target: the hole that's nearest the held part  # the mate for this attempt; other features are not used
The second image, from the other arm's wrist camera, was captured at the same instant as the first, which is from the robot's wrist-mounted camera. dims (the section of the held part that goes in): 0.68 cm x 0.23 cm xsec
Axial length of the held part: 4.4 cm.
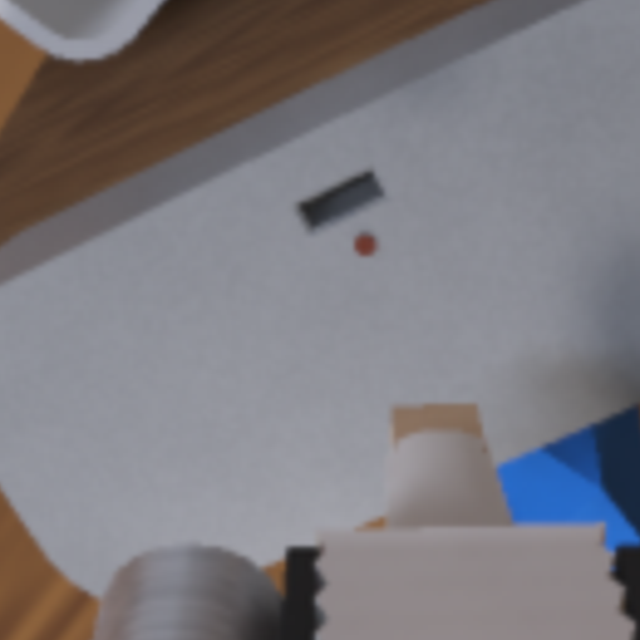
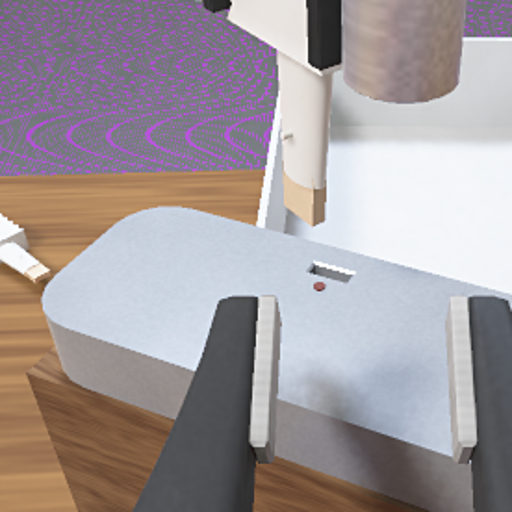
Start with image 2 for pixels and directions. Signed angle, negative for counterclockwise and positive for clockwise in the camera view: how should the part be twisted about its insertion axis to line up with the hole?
-27°
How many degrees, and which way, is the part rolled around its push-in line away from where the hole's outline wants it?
27° clockwise.
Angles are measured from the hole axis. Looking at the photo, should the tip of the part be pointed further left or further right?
It should be pointed further right.
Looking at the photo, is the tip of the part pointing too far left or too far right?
It's pointing too far left.
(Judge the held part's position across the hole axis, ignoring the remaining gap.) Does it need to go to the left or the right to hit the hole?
right
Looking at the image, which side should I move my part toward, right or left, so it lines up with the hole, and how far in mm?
Right, 4 mm
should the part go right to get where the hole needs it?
yes
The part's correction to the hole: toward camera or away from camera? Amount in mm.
Away from camera, 12 mm.
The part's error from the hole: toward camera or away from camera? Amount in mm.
Toward camera, 12 mm.
